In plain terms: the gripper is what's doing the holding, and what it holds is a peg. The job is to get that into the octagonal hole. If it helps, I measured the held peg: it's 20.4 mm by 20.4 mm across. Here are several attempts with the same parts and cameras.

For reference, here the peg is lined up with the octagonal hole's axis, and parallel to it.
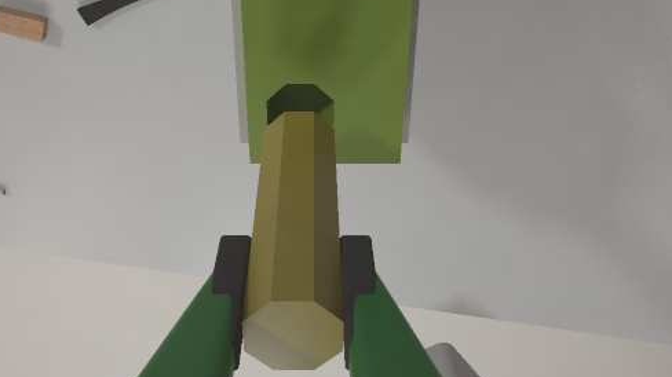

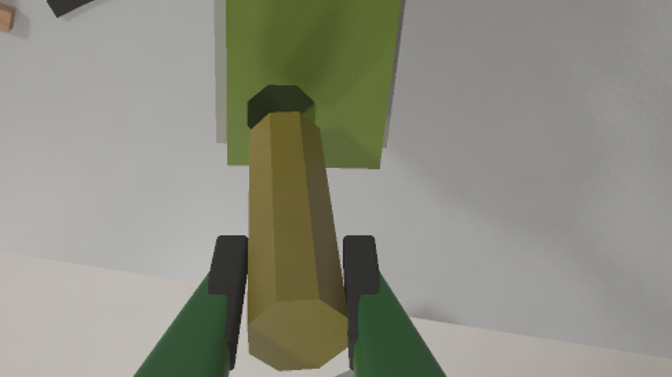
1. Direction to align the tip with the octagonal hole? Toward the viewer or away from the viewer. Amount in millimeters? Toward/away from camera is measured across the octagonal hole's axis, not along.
1.7 mm toward
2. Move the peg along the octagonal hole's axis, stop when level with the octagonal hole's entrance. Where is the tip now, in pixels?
[285, 119]
